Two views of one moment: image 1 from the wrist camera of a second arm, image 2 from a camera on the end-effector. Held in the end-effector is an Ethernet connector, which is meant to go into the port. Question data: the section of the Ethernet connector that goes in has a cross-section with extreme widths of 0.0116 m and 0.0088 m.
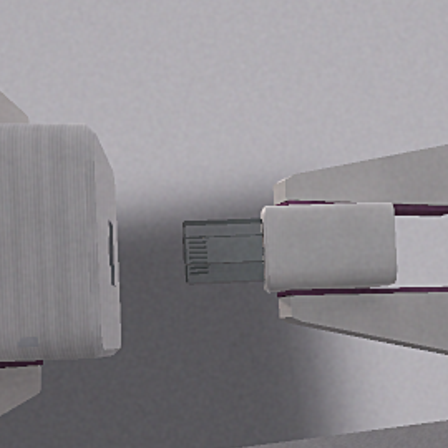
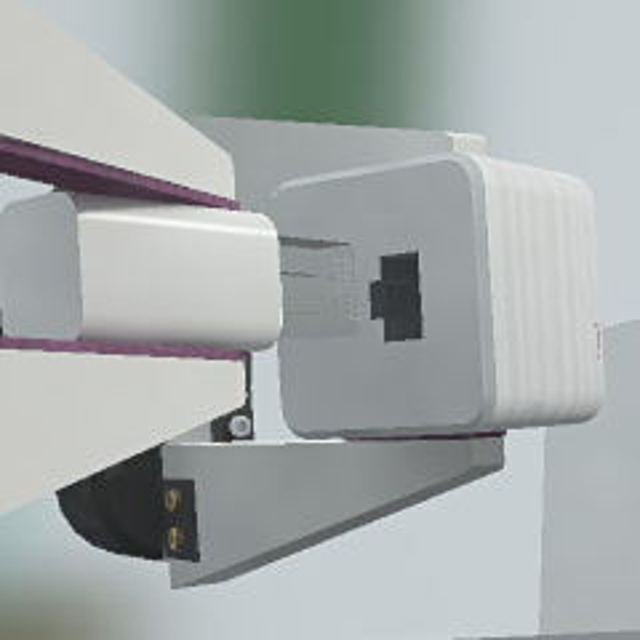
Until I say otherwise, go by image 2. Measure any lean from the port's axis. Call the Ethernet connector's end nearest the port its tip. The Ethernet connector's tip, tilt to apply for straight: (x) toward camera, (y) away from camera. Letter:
y
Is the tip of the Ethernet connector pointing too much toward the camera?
Yes
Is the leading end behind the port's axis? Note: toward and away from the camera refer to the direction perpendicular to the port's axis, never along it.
No
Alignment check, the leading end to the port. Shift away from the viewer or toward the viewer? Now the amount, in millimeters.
Away, 1.8 mm
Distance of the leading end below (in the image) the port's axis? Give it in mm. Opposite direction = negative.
-0.2
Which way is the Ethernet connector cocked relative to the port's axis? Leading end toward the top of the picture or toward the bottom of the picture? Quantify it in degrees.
Down, 0.3°
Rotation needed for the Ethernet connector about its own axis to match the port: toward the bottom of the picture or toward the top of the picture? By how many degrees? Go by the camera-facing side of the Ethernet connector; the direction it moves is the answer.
0.0°
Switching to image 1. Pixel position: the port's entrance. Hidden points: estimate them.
(111, 253)
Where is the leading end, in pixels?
(185, 253)
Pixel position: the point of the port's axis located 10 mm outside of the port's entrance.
(166, 252)
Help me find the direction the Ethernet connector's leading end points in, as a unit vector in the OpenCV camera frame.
[-0.99, 0.05, -0.09]
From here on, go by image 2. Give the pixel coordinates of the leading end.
(339, 292)
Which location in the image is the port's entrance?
(401, 297)
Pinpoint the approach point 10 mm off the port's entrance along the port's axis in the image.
(348, 294)
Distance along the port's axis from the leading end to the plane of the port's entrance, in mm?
13.6 mm
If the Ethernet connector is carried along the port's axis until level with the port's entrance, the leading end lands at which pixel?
(411, 296)
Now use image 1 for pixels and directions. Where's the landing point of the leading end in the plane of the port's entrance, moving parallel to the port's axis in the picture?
(112, 255)
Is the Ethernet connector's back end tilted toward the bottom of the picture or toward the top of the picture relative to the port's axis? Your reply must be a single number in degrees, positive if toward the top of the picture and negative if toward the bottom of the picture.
1.2
